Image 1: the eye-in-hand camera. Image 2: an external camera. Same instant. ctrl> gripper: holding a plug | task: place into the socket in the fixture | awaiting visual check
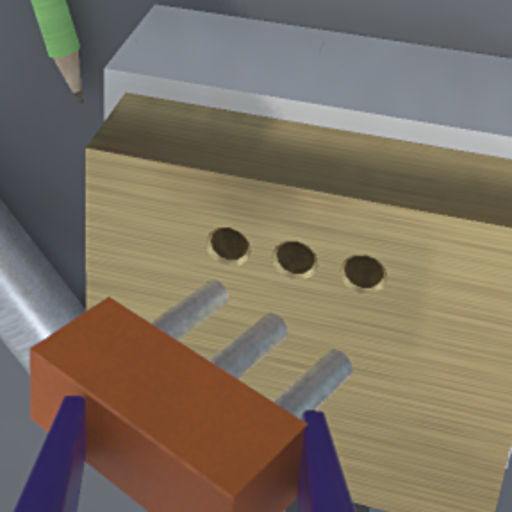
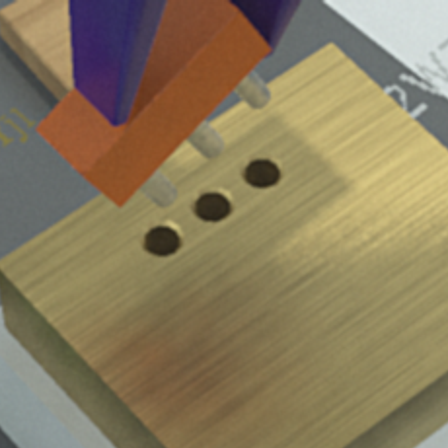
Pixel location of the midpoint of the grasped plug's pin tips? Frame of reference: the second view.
(211, 146)

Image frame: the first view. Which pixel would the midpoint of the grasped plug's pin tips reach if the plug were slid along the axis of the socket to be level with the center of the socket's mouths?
(294, 259)

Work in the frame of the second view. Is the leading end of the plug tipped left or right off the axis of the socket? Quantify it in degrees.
right, 20°

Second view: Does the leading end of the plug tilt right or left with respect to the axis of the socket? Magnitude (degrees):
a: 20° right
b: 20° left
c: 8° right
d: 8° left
a

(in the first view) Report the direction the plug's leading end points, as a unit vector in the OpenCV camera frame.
[0.64, -0.27, 0.72]

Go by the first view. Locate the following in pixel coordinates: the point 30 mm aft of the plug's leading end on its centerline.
(147, 432)

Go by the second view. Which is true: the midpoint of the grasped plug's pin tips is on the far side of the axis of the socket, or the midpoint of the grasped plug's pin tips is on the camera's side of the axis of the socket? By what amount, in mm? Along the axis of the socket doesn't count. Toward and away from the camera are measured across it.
far side, 0.1 mm

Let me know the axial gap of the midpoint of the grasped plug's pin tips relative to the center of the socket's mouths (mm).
17.5 mm

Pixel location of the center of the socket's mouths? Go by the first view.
(294, 260)

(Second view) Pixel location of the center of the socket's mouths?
(212, 204)

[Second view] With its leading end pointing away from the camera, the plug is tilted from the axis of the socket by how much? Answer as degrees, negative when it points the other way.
15

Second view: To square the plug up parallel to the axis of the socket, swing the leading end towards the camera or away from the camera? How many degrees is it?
towards, 15°

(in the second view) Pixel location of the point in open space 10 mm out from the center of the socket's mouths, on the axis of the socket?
(212, 171)

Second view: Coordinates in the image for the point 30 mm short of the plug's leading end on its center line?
(147, 82)

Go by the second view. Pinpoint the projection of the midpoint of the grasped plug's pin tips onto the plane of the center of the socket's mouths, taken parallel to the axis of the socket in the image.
(212, 203)

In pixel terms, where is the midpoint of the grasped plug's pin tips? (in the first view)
(275, 326)

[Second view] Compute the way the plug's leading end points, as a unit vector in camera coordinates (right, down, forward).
[0.33, 0.22, 0.92]
